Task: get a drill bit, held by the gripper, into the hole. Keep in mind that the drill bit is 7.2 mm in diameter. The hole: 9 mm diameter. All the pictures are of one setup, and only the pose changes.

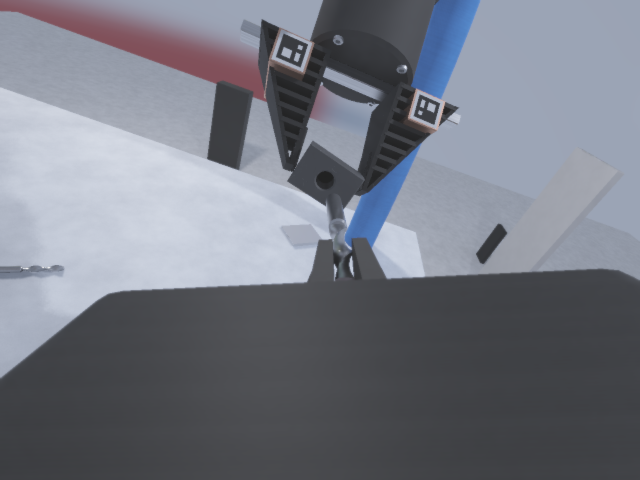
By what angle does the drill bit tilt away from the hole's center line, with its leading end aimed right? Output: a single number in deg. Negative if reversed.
-3
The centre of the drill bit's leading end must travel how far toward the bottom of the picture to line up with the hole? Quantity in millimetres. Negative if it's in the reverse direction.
-7
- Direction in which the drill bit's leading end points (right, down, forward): [-0.02, -0.45, 0.89]

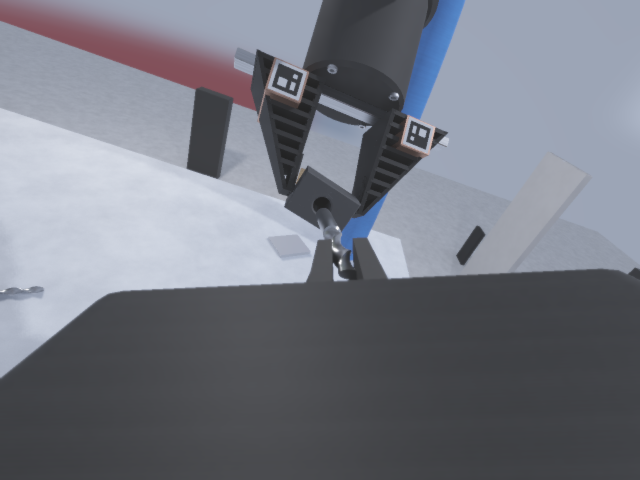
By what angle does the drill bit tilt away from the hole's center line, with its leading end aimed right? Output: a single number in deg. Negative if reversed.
-4
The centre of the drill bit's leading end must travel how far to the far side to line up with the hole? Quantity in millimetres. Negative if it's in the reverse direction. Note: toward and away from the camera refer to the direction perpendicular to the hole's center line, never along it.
-2
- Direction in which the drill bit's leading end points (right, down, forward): [-0.11, -0.32, 0.94]

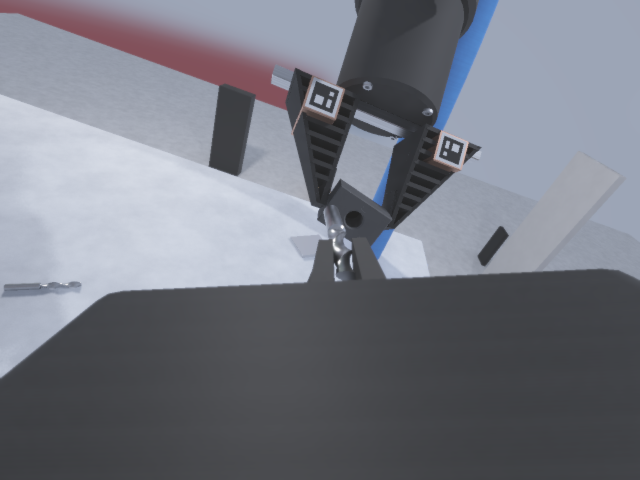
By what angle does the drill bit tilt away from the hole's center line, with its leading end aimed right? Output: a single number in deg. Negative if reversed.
-4
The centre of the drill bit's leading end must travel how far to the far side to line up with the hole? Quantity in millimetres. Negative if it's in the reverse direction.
9
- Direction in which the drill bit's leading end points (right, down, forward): [-0.04, -0.34, 0.94]

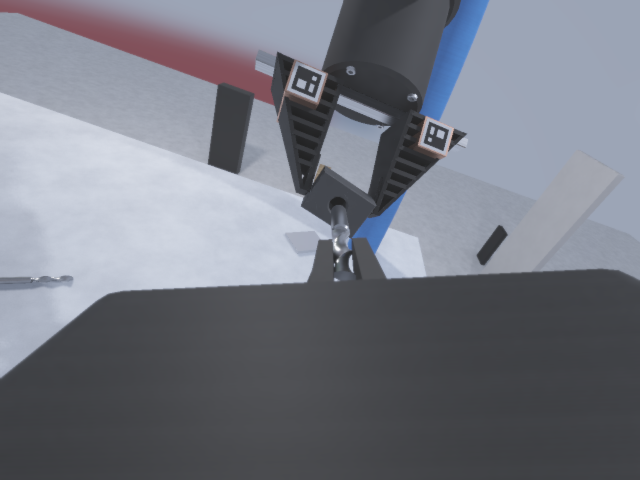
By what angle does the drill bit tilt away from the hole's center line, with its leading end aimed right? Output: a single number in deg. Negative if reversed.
0
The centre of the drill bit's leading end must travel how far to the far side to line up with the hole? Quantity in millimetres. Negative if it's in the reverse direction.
0
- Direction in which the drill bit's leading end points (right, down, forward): [0.03, -0.35, 0.94]

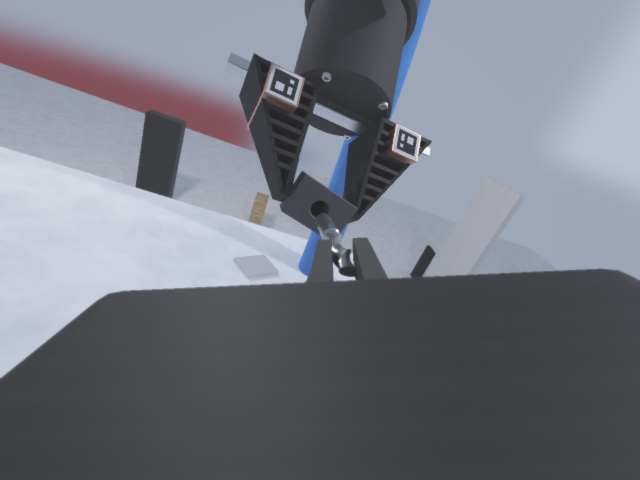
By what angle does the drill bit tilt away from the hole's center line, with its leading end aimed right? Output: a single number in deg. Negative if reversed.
3
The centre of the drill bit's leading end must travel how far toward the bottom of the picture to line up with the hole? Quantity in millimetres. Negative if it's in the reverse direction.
-4
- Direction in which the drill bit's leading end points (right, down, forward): [-0.11, -0.27, 0.96]

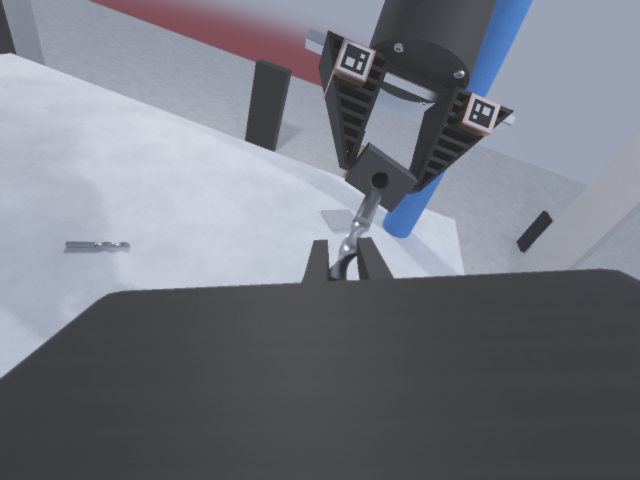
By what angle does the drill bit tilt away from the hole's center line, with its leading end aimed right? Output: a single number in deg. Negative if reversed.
10
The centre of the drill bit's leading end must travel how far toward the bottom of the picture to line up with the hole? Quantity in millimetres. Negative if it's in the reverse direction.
-1
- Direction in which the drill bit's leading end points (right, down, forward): [0.30, -0.48, 0.83]

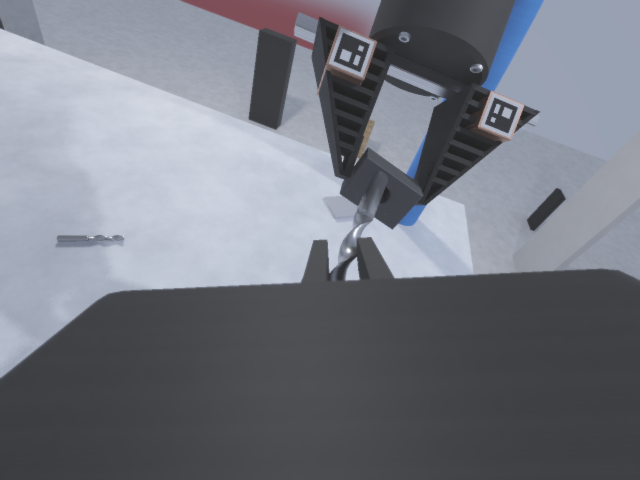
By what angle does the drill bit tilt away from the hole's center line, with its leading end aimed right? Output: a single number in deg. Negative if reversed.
13
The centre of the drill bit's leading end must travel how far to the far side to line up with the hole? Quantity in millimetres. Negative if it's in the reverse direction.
9
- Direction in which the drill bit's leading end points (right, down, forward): [0.34, -0.63, 0.70]

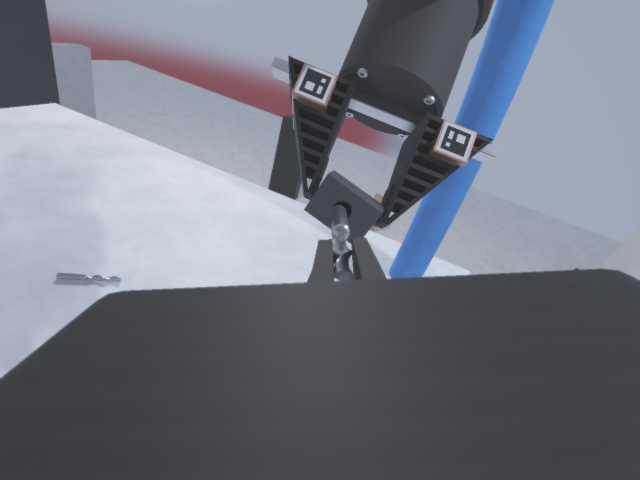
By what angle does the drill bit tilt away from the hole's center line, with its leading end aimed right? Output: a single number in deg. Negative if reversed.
-10
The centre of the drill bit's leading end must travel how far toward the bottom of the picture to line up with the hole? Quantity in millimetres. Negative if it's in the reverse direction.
0
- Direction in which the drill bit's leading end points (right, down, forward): [0.03, -0.35, 0.94]
